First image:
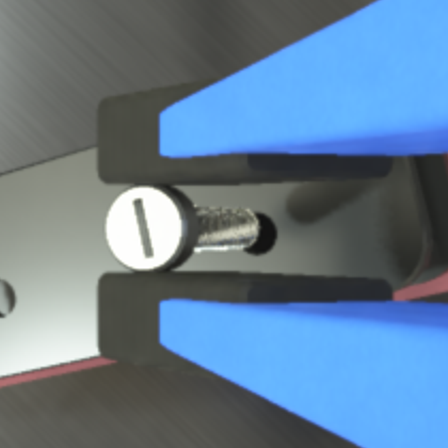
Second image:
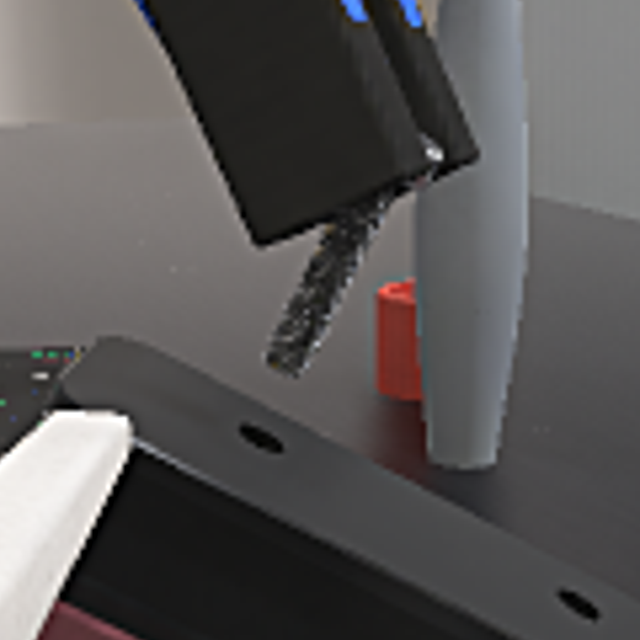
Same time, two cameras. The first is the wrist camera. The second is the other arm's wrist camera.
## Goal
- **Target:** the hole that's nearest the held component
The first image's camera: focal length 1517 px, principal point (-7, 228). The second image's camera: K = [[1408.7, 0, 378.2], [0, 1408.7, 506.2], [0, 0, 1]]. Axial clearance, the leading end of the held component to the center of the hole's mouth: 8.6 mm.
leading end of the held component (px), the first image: (240, 228)
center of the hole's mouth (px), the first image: (256, 233)
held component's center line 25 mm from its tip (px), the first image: (150, 228)
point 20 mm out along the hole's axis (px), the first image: (191, 244)
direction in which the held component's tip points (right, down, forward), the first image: [0.52, 0.00, 0.86]
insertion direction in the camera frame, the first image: [0.52, -0.06, 0.85]
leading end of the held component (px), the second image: (283, 365)
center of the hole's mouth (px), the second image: (261, 438)
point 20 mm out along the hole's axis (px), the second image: (348, 274)
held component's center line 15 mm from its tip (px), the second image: (347, 238)
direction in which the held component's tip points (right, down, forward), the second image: [-0.45, 0.80, 0.39]
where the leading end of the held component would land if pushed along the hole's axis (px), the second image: (247, 434)
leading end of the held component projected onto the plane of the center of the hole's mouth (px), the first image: (266, 224)
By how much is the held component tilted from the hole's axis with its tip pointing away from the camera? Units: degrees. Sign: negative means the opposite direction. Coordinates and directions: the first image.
1
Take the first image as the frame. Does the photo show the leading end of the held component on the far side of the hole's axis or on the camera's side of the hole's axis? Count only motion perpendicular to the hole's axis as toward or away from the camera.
camera's side
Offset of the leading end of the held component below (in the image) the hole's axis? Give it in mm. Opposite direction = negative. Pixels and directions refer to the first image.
-1
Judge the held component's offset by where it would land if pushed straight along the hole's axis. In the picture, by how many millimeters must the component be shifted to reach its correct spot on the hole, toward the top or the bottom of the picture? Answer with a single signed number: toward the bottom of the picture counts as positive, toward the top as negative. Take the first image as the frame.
+1 mm
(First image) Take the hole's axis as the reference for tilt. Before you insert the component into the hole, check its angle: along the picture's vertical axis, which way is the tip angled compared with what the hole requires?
Down
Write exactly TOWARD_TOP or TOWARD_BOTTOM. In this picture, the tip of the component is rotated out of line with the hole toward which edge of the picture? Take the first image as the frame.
TOWARD_BOTTOM
